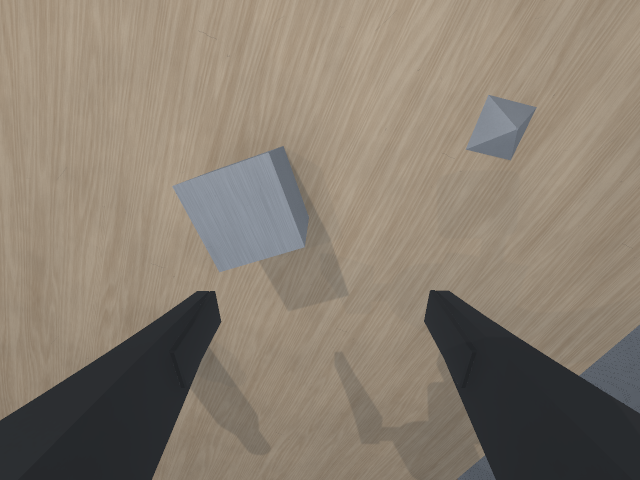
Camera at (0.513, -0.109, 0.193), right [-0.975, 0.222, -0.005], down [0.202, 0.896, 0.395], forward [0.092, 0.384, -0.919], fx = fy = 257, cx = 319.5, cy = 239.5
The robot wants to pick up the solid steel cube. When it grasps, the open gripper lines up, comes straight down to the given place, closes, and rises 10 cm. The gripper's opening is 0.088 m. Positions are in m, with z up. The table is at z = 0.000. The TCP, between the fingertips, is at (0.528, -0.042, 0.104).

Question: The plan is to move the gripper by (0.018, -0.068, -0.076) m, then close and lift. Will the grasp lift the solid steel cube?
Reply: No.

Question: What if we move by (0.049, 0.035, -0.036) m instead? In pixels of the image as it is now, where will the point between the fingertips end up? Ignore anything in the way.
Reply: (257, 328)

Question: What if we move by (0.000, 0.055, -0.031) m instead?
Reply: (341, 346)

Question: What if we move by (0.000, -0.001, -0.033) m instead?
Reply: (321, 265)

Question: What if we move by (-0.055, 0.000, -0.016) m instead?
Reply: (438, 263)

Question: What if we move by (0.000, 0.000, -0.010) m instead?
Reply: (322, 292)

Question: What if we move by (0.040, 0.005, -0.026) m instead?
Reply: (251, 296)

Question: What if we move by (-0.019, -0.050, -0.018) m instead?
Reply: (340, 172)

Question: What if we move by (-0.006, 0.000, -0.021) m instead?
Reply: (334, 276)
